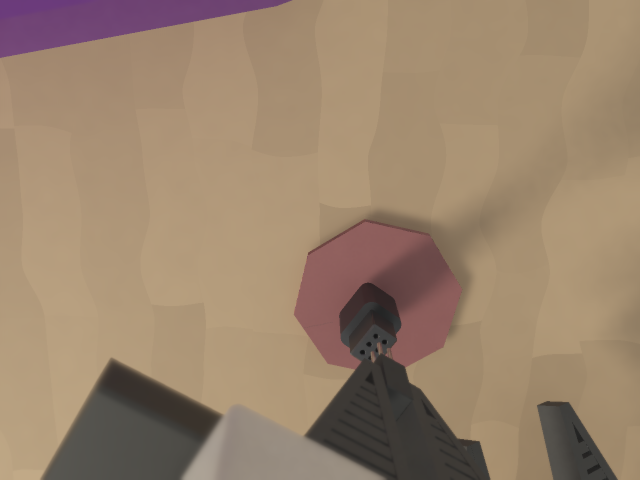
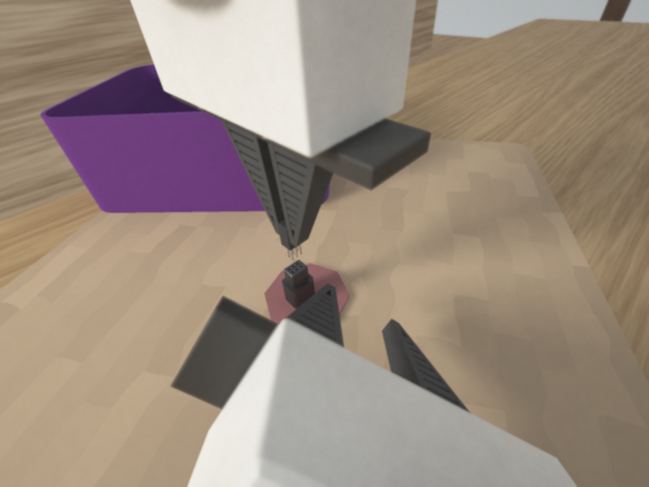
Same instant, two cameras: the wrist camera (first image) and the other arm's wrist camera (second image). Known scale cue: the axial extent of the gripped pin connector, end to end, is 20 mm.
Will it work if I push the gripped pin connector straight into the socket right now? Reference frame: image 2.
No. Turn the gripped pin connector 4 degrees clockwise, as seen from its back end. Move the gripped pin connector 0.8 mm left and 1.2 mm towards the camera. Then push it straight in.
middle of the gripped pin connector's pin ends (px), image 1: (377, 355)
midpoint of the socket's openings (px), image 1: (373, 347)
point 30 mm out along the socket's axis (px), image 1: (386, 421)
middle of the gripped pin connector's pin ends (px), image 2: (295, 255)
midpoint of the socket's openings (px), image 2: (295, 267)
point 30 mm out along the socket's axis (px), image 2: (286, 216)
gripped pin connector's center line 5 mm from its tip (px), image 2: (294, 247)
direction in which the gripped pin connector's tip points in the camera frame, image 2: [0.05, 0.73, 0.68]
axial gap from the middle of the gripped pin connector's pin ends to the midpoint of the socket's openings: 6.7 mm
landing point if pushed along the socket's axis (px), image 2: (296, 265)
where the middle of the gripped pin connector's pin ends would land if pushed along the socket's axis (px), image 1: (375, 342)
